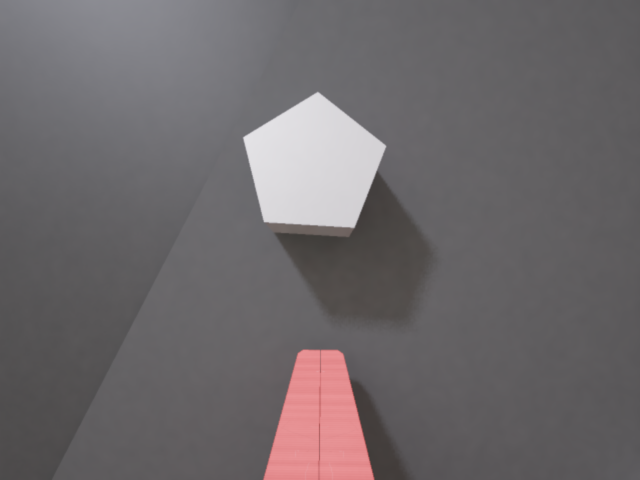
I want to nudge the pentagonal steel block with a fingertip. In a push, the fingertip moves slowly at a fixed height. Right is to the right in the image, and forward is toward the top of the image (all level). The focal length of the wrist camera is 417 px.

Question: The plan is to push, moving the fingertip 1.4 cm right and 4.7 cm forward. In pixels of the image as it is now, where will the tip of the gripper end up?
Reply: [369, 186]

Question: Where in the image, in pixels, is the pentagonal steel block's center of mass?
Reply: [313, 174]

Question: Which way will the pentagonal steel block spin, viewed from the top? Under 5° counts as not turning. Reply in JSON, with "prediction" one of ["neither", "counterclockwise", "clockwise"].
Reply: {"prediction": "counterclockwise"}
